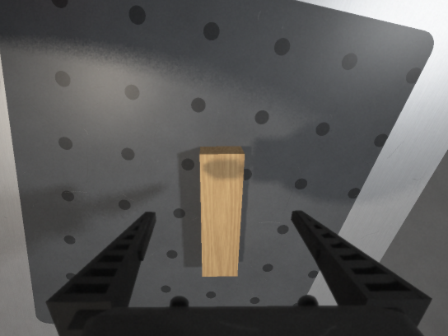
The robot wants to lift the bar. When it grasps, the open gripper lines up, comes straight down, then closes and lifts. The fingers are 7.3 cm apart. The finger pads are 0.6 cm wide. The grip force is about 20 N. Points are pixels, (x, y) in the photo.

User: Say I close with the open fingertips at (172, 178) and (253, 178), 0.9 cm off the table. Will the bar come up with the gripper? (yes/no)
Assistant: yes
